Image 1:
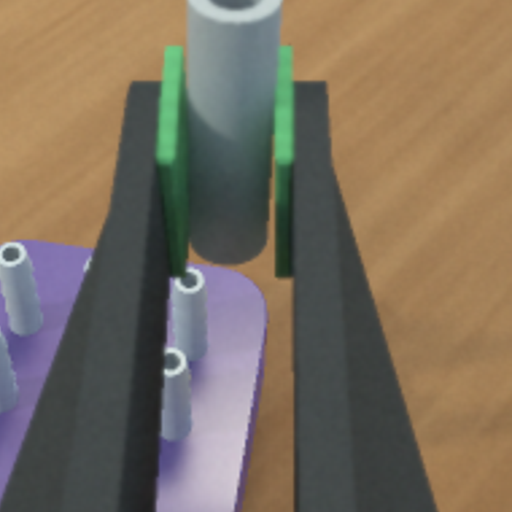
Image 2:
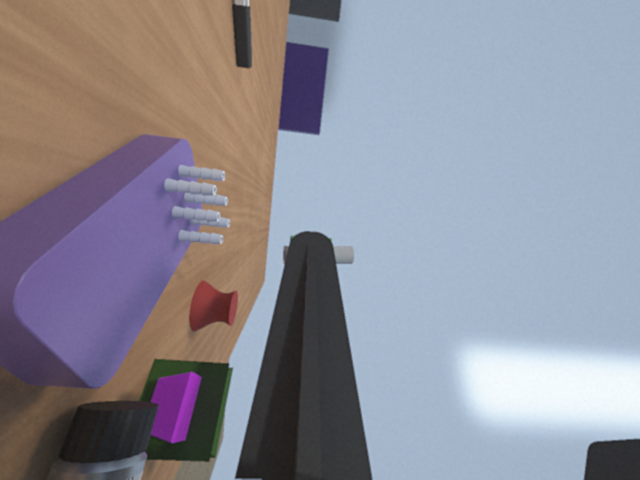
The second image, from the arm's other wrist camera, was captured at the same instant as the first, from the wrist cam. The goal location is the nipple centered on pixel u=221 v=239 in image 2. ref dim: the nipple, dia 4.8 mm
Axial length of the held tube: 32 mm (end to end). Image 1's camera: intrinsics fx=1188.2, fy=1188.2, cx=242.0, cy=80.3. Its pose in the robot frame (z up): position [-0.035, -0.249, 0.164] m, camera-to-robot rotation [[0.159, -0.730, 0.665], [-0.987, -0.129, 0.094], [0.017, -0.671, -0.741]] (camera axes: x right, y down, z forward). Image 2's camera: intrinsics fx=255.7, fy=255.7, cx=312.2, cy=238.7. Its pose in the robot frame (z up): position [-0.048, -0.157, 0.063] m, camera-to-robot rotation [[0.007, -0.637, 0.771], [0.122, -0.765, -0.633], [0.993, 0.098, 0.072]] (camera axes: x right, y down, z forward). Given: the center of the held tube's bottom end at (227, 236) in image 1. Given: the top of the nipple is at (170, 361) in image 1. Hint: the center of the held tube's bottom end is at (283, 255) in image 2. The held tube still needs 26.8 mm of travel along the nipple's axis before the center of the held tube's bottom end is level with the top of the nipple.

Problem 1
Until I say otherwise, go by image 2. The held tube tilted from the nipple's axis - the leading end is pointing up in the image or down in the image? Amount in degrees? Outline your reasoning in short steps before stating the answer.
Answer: Leading end at (283, 255)
30 mm back along its center line: (347, 254)
If it were straight, that would be at (348, 261)
The difference has a component of 6.0 px up in the image
At about 2.14 px/mm, that's 6.0 / 2.14 = 2.8 mm
Its back end leans asin(2.8 / 30) = 5° that way, so its leading end points down in the image
Final answer: Down, 5 degrees
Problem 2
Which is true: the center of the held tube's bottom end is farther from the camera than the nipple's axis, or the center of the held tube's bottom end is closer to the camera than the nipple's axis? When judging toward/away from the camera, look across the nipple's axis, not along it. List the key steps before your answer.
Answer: Image 2: leading end at (283, 255), nipple at (221, 239)
Image 1: leading end at (227, 236), nipple at (170, 361)
Let g be the gap along the axis, d the offset away from image 2's camera, and s the offset downward in image 2
s ≈ 4.2 mm
In image 2 it looks 27.2 mm out along the axis: 0.96 g + 0.27 d = 27.2
In image 1 it looks 6.8 mm across the axis (right is positive): 0.84 d + 0.55 s = 6.8
Solving: g = 26.8 mm, d = 5.3 mm
Final answer: Farther
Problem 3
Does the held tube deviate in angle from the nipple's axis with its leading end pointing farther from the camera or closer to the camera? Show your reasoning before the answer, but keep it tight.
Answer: If it were straight, the held tube would be seen about 88° from end-on
It's seen about 93° from end-on
Its back end leans 93 - 88 = 5° farther from the camera, so its leading end points closer to the camera
Final answer: Closer
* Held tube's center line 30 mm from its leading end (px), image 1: (234, 11)
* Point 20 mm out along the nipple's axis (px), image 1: (165, 271)
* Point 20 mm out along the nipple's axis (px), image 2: (268, 244)
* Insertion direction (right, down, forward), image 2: [-0.99, -0.10, -0.07]
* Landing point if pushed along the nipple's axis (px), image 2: (223, 249)
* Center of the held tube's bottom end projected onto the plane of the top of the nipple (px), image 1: (226, 361)
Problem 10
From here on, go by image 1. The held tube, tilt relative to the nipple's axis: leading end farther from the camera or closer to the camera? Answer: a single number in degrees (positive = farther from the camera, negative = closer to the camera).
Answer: -7
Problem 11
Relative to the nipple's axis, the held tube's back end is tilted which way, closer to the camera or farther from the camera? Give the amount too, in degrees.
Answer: Farther, 7 degrees
